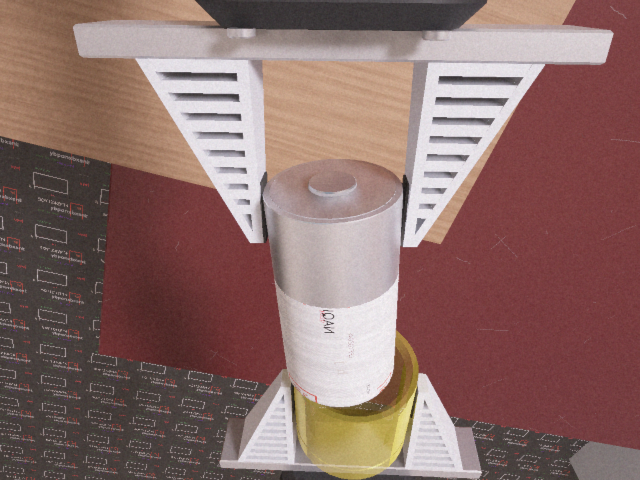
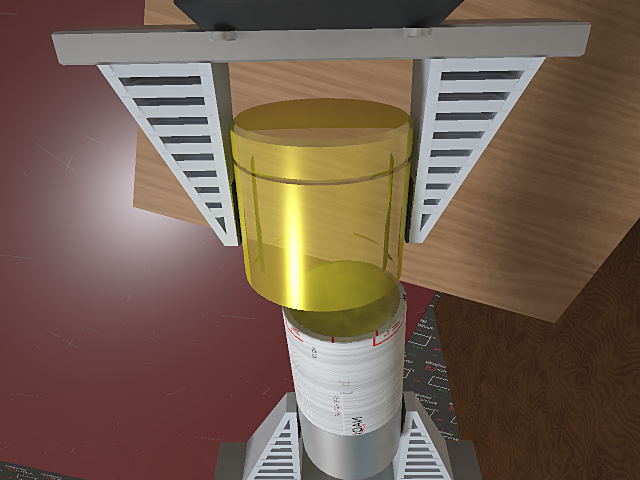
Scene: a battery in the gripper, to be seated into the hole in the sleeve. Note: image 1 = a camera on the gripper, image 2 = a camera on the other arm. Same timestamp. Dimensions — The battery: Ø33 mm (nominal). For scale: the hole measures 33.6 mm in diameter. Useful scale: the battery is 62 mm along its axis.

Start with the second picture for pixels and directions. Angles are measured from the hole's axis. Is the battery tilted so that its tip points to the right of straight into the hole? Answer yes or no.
no
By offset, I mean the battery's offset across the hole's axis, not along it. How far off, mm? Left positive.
-5.3 mm
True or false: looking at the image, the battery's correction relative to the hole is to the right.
False
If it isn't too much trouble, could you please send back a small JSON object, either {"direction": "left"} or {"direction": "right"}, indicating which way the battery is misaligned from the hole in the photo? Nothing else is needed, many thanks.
{"direction": "right"}
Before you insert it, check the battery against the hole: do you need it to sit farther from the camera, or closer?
Farther
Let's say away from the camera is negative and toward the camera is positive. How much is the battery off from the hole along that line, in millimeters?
+4.7 mm
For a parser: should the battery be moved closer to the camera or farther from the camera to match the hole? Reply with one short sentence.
It should be moved farther from the camera.
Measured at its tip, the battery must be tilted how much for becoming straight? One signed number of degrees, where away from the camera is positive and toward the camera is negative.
+5°
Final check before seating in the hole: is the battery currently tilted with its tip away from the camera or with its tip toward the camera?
It is tilted with its tip 5° toward the camera.
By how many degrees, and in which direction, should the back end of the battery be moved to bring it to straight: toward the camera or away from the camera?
5°, toward the camera
